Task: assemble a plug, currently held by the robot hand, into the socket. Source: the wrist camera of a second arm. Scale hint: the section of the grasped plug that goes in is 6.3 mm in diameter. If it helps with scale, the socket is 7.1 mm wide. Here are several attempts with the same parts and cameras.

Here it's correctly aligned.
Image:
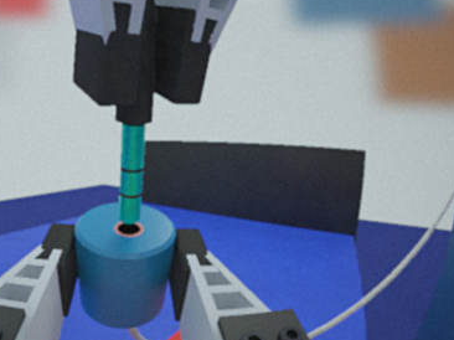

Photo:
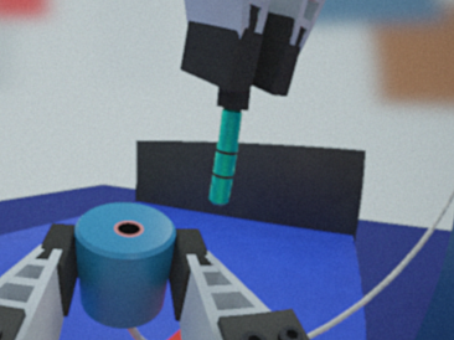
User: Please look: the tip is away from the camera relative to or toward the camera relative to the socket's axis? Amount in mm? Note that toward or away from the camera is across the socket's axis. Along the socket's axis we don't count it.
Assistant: away, 11.1 mm
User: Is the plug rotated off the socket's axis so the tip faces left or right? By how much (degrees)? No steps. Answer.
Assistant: 0°
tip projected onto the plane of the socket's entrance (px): [214, 221]

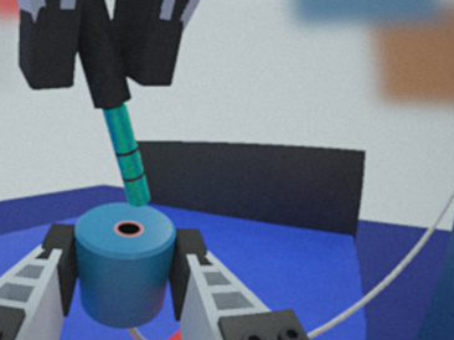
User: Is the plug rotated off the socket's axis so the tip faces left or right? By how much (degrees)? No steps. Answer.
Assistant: right, 16°
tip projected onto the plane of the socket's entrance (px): [138, 228]

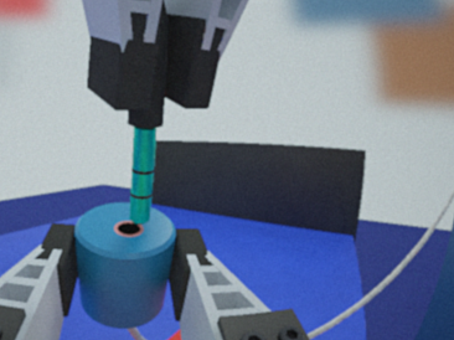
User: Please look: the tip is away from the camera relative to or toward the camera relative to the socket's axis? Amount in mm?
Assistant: away, 2.7 mm
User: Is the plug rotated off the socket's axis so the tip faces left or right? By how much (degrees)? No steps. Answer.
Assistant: 0°
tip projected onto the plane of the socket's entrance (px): [139, 224]

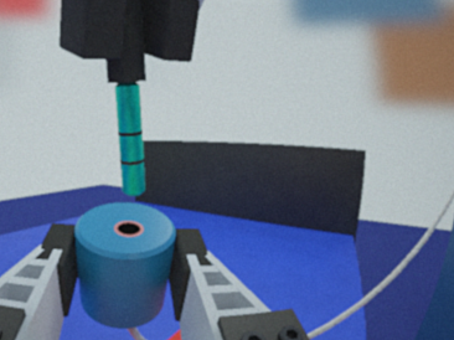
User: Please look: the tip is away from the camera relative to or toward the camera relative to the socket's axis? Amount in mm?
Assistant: toward, 1.7 mm
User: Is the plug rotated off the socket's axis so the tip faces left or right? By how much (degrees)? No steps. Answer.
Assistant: right, 6°
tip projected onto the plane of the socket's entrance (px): [131, 231]

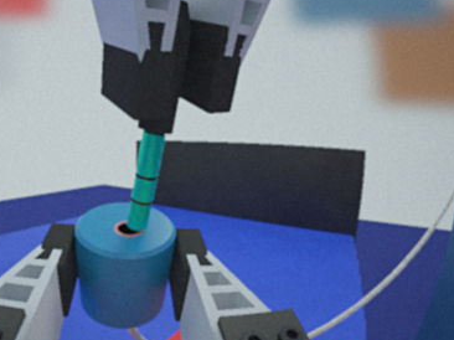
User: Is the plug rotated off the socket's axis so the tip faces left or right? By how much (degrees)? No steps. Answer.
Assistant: left, 7°
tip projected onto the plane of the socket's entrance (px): [136, 228]

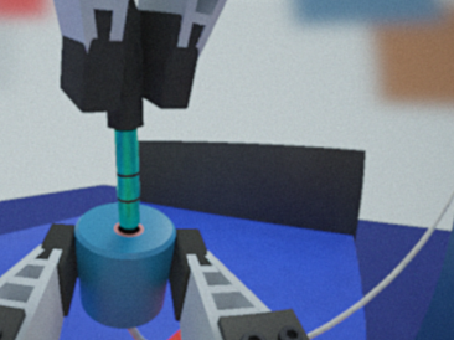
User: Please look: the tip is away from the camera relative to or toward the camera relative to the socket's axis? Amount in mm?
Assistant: toward, 0.2 mm
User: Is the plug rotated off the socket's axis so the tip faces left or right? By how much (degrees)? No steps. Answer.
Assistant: right, 4°
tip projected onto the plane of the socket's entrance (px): [129, 229]

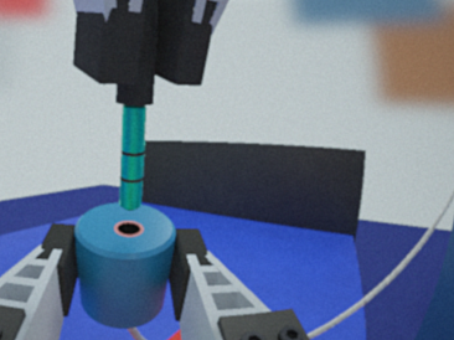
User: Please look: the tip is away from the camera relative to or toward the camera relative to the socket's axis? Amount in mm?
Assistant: away, 0.1 mm
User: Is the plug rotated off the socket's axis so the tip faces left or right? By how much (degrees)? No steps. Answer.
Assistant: 0°
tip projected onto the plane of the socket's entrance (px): [129, 228]
